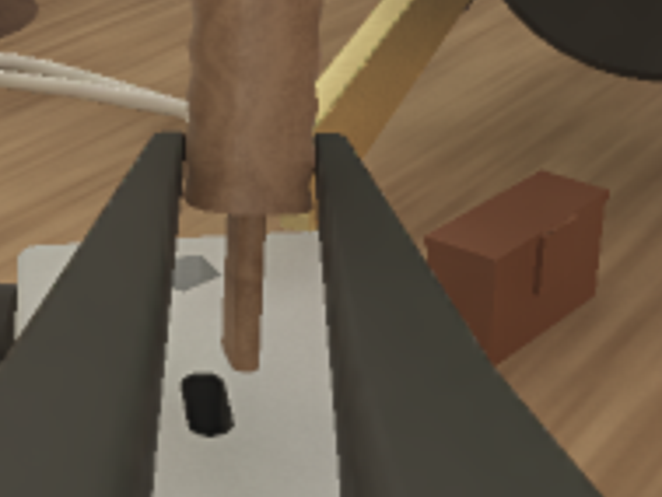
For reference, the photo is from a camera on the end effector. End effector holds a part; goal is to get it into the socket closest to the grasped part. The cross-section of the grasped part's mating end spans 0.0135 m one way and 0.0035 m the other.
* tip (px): (239, 358)
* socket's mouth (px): (206, 403)
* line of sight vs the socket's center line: 58 degrees
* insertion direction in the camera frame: [-0.01, 0.92, 0.39]
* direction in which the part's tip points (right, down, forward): [-0.04, 0.99, 0.15]
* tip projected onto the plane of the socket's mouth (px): (239, 404)
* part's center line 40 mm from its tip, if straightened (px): (240, 64)
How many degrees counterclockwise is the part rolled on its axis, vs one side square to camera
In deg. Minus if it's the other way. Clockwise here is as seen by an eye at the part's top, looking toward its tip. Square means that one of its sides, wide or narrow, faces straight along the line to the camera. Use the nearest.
9
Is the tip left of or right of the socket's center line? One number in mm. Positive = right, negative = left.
4
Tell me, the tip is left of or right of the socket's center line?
right
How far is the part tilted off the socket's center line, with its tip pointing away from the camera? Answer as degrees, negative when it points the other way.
-15
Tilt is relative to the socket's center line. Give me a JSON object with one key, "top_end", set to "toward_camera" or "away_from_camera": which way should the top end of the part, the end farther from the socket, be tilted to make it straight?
{"top_end": "toward_camera"}
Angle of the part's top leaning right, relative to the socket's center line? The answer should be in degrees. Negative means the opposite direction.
2
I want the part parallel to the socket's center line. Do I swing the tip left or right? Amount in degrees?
right, 2 degrees
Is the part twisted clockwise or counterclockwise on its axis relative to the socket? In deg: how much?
counterclockwise, 1 degree
